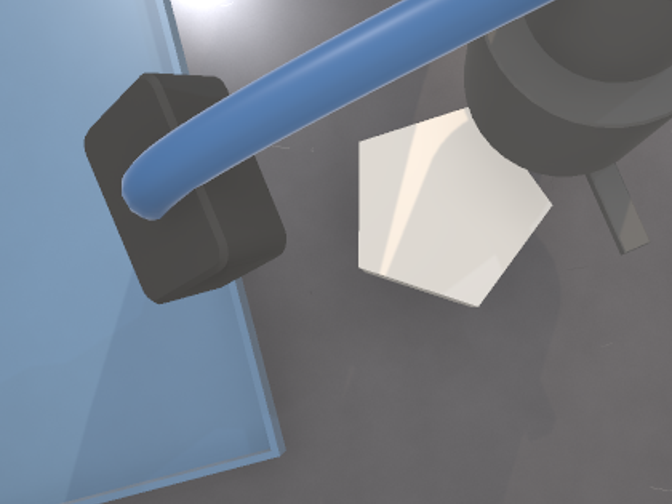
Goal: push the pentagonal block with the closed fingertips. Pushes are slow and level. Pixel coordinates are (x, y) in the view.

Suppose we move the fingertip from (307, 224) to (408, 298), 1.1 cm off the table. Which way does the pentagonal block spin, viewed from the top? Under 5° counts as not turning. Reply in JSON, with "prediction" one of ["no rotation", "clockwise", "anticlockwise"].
{"prediction": "anticlockwise"}
